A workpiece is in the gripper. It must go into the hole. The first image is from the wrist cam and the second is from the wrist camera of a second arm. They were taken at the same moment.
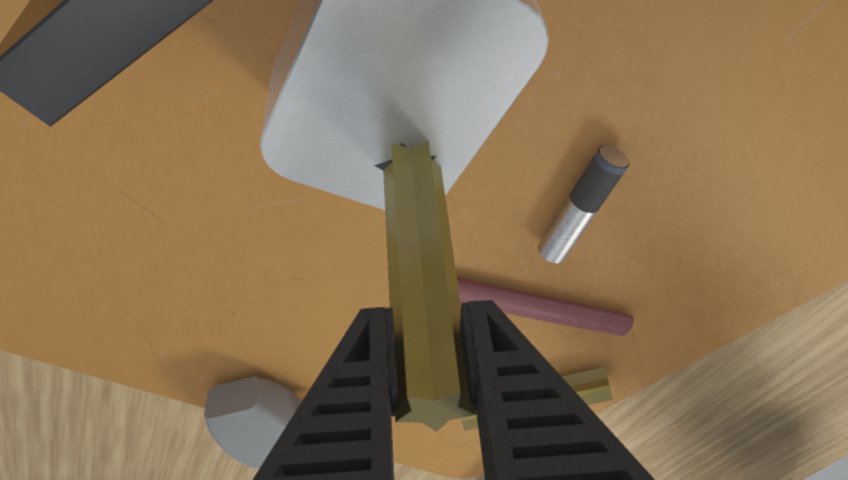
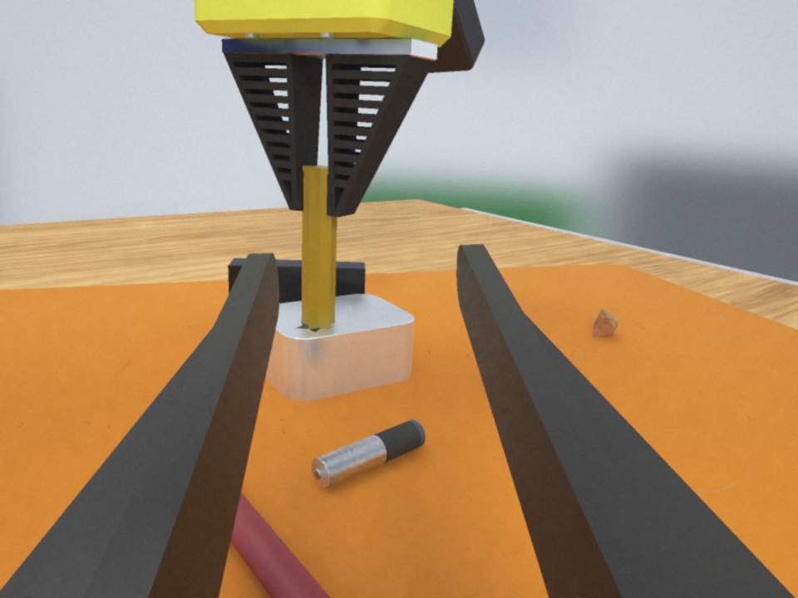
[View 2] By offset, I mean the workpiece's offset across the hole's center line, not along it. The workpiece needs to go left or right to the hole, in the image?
Left

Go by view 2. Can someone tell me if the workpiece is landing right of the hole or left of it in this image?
It's landing right of it.

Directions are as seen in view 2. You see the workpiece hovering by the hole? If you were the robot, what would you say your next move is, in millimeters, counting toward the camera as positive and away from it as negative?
+1.1 mm
